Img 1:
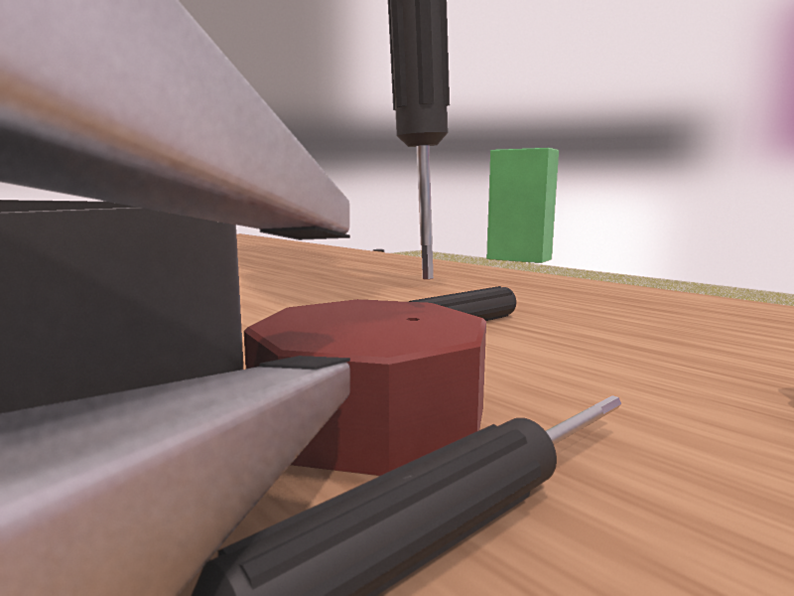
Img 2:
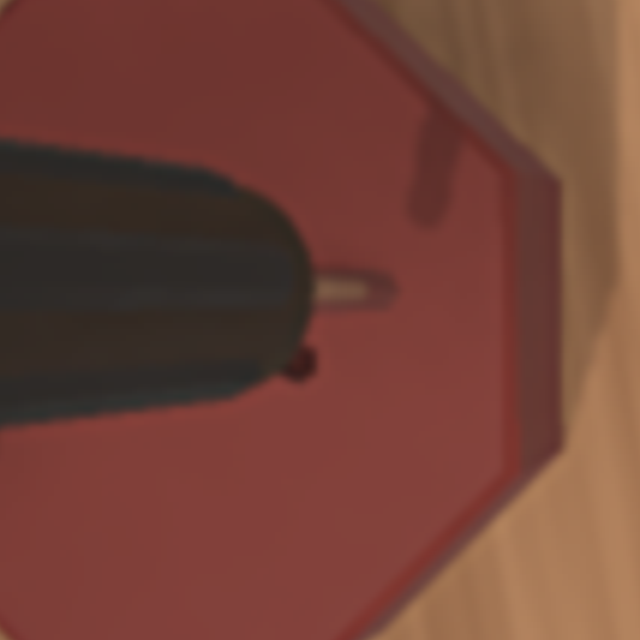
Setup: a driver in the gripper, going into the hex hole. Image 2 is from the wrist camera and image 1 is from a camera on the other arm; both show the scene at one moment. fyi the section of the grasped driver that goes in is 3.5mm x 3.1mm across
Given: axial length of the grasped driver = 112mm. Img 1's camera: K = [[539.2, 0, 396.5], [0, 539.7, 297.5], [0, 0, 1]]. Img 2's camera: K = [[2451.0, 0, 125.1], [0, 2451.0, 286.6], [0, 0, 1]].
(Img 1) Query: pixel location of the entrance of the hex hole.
[413, 319]
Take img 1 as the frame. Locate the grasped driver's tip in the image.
[427, 278]
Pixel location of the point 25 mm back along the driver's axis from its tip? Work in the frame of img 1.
[424, 191]
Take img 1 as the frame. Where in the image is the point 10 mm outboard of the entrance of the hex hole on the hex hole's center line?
[413, 283]
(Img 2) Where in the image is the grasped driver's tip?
[379, 290]
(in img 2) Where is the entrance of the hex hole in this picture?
[297, 362]
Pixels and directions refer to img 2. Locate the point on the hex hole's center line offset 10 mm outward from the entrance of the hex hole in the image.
[266, 367]
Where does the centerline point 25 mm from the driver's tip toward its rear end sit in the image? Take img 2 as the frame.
[283, 289]
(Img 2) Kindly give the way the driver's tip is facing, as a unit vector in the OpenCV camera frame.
[0.37, 0.00, 0.93]
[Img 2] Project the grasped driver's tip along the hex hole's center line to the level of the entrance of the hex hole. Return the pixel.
[404, 288]
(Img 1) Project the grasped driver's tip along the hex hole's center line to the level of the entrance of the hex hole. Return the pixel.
[427, 311]
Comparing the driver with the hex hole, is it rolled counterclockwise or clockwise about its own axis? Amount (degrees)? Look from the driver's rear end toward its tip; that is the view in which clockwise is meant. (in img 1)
Hard to tell from this view: probably between 8° counterclockwise and 42° counterclockwise. I'd look again from closer, or from another side.
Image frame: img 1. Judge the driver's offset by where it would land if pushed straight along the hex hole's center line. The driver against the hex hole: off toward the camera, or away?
away
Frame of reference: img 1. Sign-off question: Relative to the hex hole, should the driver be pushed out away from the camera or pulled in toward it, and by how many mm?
In toward the camera, 10 mm
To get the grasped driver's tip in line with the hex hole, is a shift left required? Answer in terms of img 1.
Yes
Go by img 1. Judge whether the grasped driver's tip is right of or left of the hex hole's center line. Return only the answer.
Right
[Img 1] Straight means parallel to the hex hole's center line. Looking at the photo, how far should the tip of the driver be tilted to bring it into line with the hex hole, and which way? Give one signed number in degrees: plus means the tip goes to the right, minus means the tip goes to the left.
-3°
